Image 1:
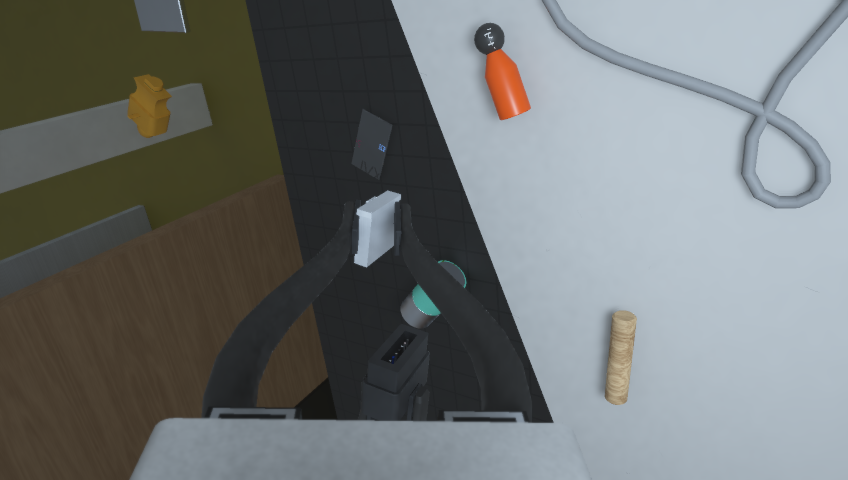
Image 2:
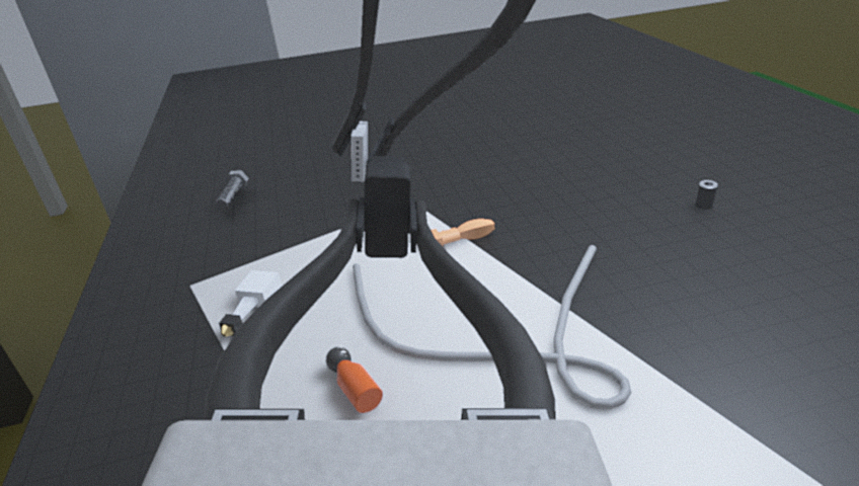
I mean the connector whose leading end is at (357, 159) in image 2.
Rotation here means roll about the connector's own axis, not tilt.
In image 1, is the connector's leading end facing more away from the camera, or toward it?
Away

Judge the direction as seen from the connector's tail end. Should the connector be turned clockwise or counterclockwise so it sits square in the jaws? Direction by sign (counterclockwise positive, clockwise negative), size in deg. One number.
27.3

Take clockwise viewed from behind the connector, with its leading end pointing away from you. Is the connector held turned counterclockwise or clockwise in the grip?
Clockwise

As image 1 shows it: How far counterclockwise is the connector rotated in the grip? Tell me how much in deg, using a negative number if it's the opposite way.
-27.3

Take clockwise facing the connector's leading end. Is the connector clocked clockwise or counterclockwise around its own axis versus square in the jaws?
Counterclockwise
